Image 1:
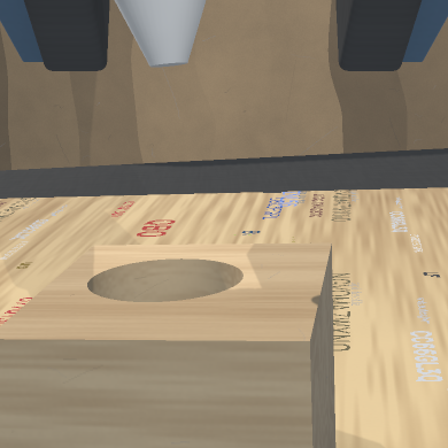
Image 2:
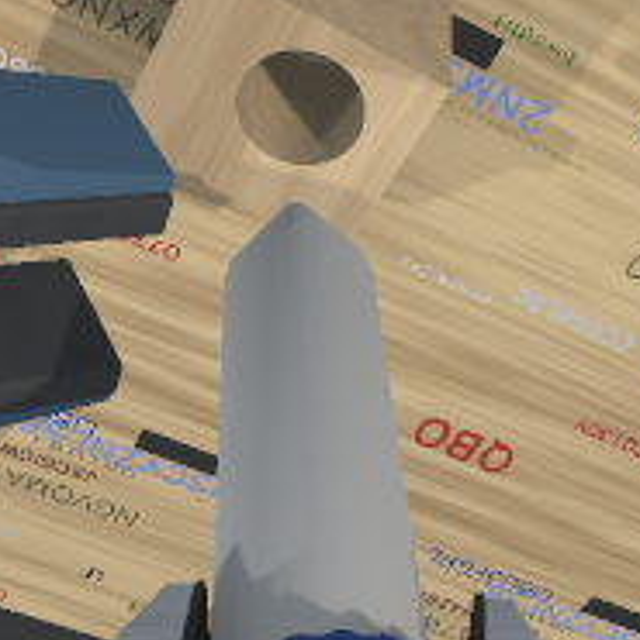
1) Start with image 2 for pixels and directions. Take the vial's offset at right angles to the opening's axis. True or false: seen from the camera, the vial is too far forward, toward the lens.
False

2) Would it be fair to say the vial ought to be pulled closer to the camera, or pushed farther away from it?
pulled

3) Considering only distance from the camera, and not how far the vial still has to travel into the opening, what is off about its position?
It is too far from the camera

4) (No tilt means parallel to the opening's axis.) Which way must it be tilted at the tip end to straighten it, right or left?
right

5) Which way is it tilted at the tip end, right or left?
left

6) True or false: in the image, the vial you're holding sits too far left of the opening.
False

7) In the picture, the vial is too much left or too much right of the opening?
Too much right
